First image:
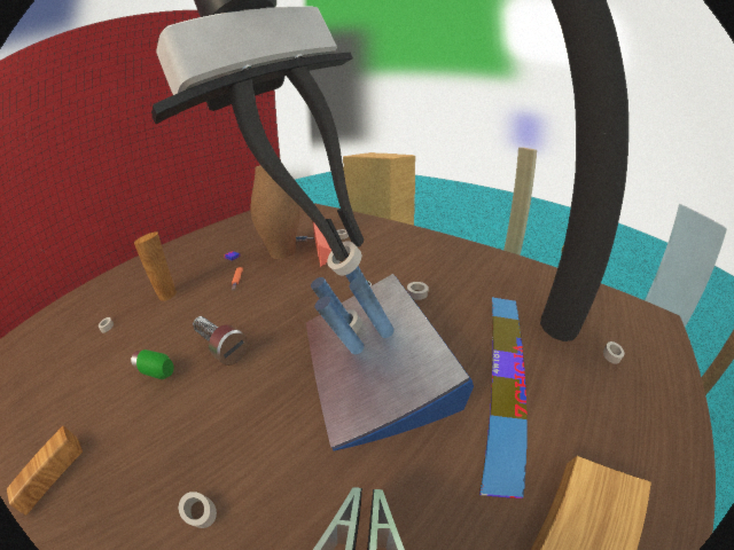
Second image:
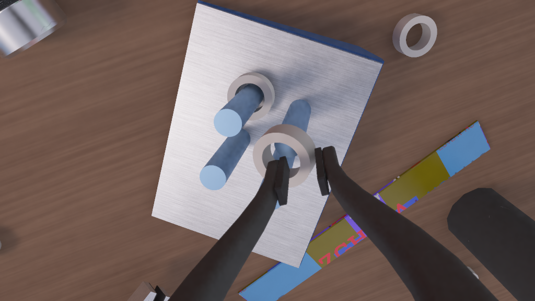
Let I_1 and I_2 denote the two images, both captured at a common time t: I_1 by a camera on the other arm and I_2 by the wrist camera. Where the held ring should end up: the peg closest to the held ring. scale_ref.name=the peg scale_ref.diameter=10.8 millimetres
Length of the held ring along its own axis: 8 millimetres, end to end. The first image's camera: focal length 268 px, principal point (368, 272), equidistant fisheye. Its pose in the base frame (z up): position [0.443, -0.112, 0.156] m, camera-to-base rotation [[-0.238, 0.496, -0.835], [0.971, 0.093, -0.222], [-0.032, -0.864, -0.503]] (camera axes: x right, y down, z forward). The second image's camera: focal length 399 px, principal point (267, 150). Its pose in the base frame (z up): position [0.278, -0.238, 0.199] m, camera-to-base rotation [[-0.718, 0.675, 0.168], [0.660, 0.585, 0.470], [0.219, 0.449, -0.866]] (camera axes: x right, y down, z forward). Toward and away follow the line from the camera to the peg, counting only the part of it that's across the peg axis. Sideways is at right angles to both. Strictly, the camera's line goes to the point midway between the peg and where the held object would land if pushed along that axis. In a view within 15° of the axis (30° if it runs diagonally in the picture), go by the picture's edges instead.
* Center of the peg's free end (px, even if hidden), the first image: (348, 264)
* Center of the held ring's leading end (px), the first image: (347, 261)
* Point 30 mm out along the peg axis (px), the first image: (326, 228)
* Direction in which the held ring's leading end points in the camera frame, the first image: [0.50, 0.52, 0.69]
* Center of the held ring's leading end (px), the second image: (288, 151)
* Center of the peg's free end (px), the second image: (288, 143)
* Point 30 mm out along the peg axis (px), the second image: (277, 177)
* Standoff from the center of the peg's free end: 3.2 mm
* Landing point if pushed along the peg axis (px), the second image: (289, 148)
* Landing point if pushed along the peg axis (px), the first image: (350, 265)
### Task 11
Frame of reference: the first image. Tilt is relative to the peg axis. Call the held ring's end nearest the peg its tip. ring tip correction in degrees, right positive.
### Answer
-11
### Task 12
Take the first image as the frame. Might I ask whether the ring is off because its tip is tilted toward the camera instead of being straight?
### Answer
No
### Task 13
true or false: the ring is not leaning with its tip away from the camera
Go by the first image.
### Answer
false
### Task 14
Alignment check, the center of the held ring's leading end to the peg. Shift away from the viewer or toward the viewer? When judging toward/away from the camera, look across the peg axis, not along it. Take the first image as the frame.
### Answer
Away
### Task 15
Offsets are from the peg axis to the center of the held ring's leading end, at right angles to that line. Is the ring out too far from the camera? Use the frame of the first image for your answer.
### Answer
No
